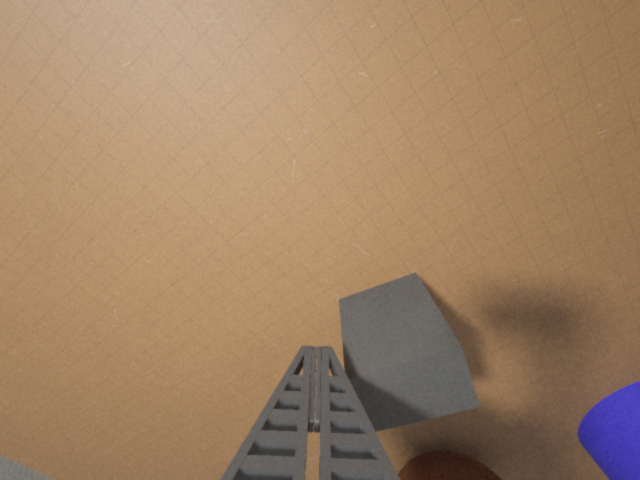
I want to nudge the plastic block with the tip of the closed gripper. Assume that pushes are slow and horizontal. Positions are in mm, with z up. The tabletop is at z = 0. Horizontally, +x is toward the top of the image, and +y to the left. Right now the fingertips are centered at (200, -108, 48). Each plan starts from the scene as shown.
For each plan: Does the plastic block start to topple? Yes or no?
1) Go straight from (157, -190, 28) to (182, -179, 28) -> No
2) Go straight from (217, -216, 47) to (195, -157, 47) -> No
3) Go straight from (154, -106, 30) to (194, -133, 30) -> No
